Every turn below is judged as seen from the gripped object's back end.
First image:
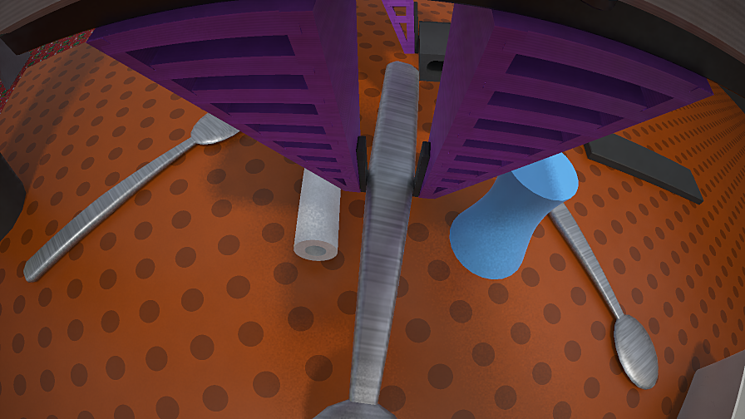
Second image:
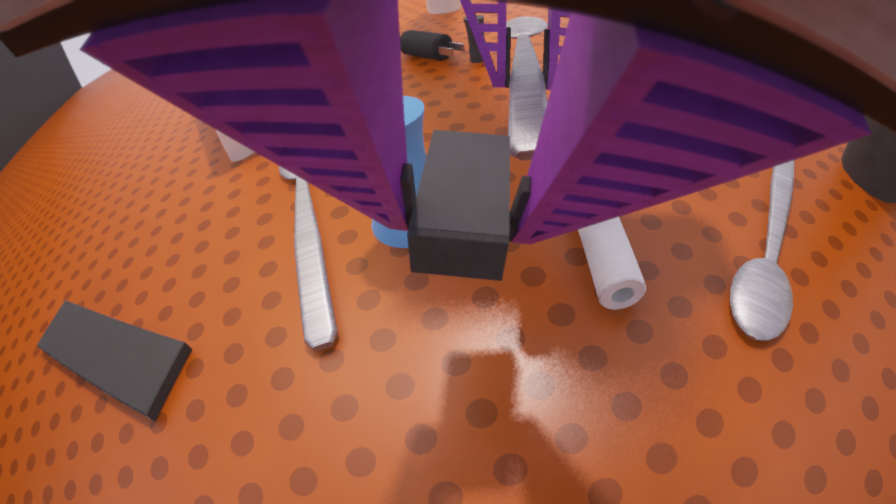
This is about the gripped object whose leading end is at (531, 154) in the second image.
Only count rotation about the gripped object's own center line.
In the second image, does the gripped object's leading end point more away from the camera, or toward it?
toward

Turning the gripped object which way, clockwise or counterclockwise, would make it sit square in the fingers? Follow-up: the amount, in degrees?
counterclockwise, 12°
